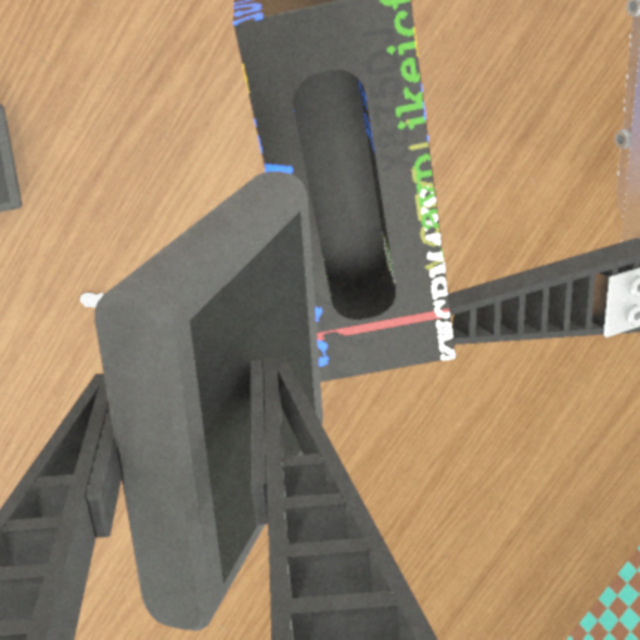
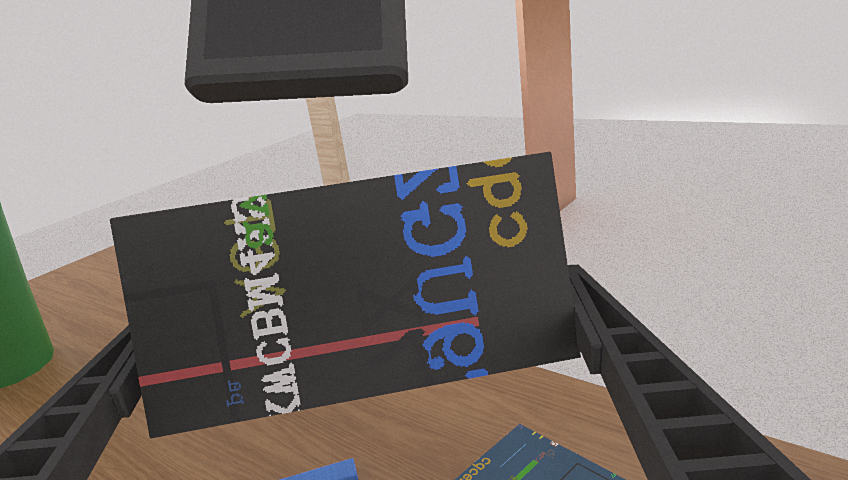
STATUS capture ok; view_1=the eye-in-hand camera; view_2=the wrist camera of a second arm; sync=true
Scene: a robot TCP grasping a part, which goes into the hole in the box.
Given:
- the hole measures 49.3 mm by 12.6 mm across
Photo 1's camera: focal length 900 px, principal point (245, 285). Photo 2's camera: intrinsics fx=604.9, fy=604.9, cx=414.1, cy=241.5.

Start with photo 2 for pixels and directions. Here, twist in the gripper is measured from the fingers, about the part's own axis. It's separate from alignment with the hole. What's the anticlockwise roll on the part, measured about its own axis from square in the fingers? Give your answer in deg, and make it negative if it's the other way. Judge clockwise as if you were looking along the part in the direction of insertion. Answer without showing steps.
-1
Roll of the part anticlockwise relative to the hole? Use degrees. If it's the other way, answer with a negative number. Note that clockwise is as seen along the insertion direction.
-6
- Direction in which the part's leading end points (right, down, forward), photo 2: [0.04, 0.95, -0.31]
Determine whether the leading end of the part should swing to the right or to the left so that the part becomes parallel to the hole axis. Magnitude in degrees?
9° right
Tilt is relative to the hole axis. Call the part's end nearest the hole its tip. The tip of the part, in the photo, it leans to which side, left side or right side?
left
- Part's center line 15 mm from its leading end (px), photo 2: (298, 28)
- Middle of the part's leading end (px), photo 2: (297, 89)
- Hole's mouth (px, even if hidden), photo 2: (344, 187)
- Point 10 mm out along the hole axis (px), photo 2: (336, 135)
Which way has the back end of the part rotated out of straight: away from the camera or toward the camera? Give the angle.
Away from the camera, 20°
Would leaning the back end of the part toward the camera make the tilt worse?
No
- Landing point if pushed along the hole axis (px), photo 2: (315, 195)
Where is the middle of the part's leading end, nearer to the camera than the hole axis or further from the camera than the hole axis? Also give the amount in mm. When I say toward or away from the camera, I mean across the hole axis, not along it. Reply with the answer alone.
13.3 mm further
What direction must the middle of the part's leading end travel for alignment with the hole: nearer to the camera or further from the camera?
Nearer
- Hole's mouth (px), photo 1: (347, 203)
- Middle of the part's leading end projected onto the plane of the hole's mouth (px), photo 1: (283, 248)
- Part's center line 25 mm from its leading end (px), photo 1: (232, 378)
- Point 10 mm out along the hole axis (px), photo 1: (353, 225)
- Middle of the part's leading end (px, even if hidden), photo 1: (289, 307)
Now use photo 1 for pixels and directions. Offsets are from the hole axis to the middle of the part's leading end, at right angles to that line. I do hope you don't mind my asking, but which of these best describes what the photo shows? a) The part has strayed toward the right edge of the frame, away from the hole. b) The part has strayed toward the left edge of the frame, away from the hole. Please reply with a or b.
b
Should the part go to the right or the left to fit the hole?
It should go to the right.
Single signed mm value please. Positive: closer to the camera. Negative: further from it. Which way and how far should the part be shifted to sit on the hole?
6.5
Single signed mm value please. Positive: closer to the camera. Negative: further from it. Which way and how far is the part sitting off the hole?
-6.5
